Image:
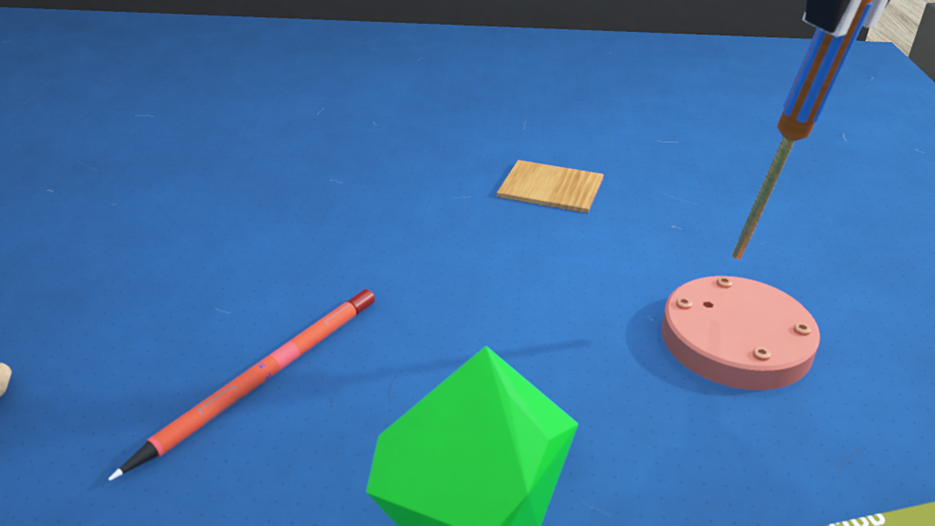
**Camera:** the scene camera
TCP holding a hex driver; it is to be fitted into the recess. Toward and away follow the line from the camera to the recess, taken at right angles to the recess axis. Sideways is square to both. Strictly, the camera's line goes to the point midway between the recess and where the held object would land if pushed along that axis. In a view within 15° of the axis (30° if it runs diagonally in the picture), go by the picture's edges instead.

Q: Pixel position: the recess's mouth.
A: [708, 304]

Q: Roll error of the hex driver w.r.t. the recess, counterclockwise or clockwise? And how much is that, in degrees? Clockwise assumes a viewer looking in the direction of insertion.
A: Can't tell exactly from this view: somewhere between 15° clockwise and 24° counterclockwise. I'd look again from closer, or from another side.

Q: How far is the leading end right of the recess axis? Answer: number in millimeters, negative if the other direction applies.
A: +7

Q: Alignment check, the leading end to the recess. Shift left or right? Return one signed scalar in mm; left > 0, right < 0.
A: +7

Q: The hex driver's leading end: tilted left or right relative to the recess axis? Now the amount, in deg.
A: Left, 8°

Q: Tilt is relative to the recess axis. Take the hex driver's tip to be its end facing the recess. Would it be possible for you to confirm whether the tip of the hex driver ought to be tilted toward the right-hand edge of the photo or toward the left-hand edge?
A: It ought to be tilted toward the right-hand edge.

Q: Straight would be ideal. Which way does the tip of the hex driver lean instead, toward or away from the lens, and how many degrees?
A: Away from the lens, 4°

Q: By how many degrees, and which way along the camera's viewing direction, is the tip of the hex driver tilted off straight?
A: 4° away from the camera

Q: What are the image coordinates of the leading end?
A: [736, 256]

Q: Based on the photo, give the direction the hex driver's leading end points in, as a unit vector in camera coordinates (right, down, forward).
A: [-0.11, 0.75, 0.65]

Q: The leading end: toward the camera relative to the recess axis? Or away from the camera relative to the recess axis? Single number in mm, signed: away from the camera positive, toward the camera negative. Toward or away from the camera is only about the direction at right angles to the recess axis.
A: 0

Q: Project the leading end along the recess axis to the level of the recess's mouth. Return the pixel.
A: [723, 308]
